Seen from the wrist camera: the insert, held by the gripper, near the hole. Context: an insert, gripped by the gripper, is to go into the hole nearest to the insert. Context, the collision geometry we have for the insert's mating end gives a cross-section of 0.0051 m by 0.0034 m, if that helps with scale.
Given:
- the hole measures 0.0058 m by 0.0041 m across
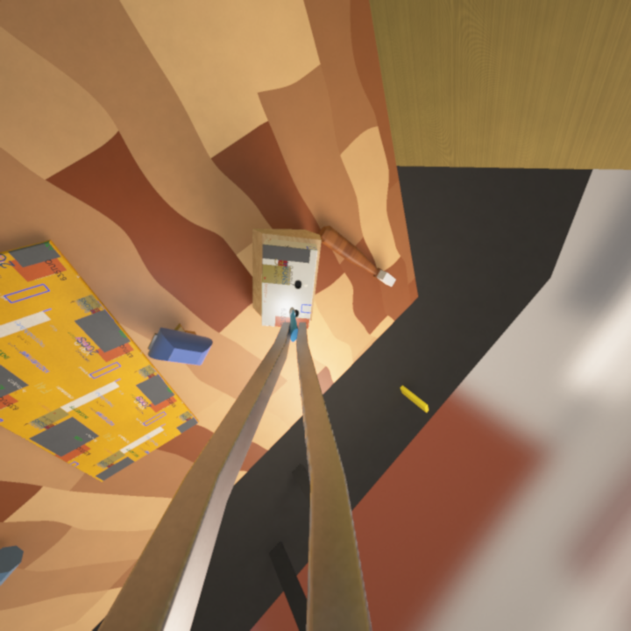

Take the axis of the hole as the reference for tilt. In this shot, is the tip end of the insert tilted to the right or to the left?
It's tilted to the left.
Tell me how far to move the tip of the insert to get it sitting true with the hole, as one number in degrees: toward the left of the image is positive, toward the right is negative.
-6°
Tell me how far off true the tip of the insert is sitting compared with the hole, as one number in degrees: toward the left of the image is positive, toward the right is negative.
6°
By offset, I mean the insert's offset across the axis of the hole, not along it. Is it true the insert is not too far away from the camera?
Yes
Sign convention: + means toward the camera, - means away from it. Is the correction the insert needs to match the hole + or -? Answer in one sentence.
The correction is -.
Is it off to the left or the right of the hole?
left
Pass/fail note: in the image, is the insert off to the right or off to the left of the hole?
Off to the left
